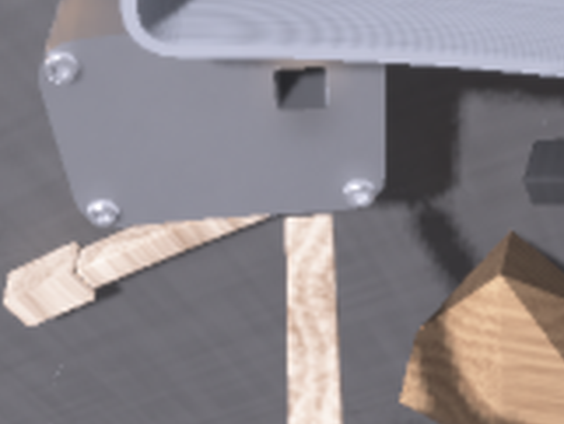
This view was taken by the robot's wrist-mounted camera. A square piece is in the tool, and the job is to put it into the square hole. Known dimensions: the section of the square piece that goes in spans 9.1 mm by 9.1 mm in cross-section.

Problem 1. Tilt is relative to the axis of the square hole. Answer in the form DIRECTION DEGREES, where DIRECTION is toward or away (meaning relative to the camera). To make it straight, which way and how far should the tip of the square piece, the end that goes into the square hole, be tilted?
away 5

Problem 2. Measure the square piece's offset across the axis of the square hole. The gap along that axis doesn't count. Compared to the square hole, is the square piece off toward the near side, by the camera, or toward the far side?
Toward the far side, 21 mm.
